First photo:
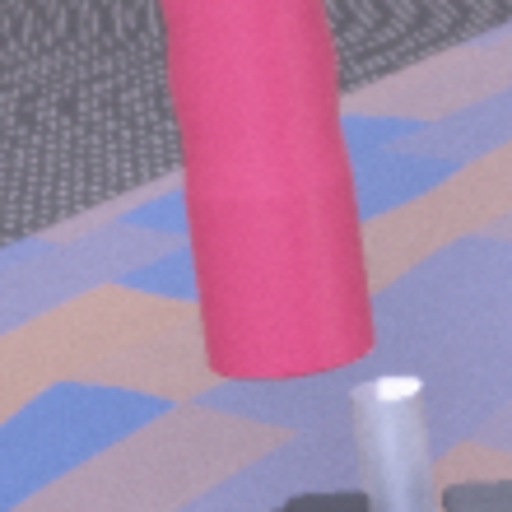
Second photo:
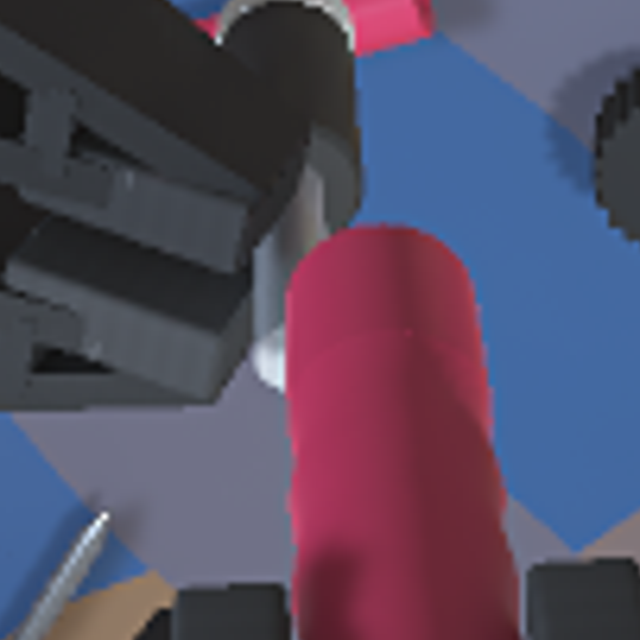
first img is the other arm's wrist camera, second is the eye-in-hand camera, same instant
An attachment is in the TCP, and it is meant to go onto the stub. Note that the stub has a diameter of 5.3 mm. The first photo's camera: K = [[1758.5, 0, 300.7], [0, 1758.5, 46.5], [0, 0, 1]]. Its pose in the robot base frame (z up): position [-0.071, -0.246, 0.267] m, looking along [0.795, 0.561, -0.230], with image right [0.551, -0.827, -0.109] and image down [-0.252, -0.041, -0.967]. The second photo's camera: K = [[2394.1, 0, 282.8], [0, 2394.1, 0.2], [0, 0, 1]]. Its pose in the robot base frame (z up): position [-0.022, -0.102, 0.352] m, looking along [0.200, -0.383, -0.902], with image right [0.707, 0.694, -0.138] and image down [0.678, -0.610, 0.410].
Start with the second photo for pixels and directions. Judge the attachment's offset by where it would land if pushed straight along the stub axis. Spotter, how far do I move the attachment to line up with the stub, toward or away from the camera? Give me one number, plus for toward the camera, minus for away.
-5 mm
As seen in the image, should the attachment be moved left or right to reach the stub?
Left
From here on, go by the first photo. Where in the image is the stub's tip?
(384, 389)
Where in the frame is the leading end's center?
(292, 355)
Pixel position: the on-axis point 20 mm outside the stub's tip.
(349, 120)
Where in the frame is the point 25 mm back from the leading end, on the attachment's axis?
(247, 30)
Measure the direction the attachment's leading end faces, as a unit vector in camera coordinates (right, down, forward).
[0.13, 0.99, 0.09]
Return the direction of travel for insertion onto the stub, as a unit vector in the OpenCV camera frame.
[0.13, 0.99, 0.09]
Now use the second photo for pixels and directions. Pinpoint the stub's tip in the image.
(293, 358)
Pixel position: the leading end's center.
(380, 303)
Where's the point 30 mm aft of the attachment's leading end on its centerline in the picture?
(404, 587)
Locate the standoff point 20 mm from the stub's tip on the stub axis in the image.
(297, 536)
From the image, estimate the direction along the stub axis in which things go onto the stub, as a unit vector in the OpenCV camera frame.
[-0.01, -0.42, 0.91]
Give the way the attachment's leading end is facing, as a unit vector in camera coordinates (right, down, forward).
[-0.01, -0.42, 0.91]
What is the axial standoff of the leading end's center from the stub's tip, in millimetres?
2 mm
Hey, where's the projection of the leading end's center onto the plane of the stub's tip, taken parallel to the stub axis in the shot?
(378, 287)
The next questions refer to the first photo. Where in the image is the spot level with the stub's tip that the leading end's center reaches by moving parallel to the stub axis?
(296, 382)
